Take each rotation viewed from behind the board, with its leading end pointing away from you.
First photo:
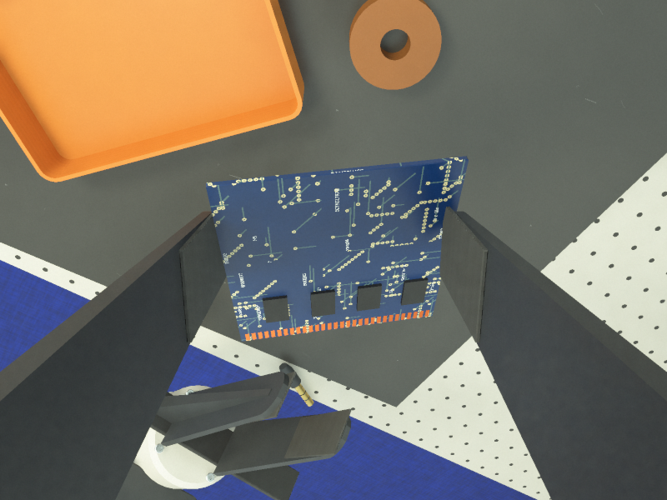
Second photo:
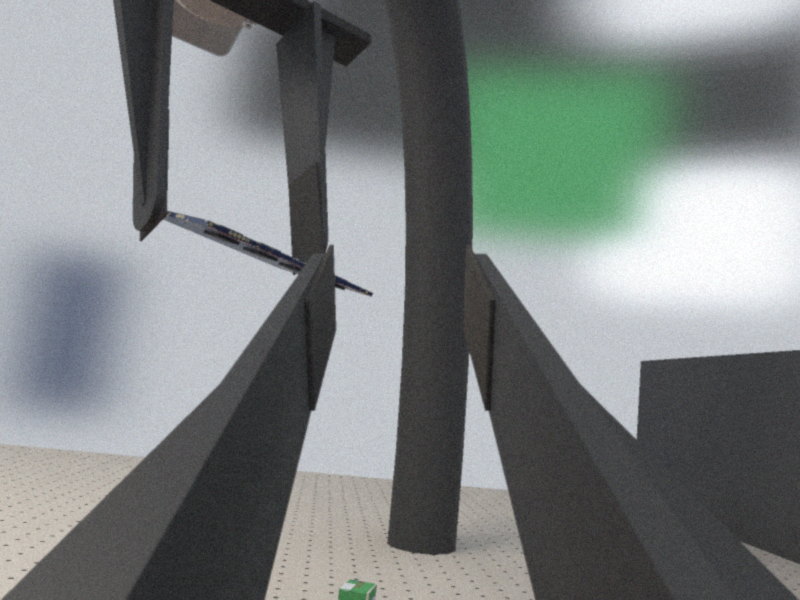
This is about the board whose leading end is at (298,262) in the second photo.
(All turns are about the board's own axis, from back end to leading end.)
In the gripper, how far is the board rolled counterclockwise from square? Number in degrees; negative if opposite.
8.9
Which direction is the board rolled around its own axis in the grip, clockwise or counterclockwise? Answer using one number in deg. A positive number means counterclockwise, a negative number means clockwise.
8.9
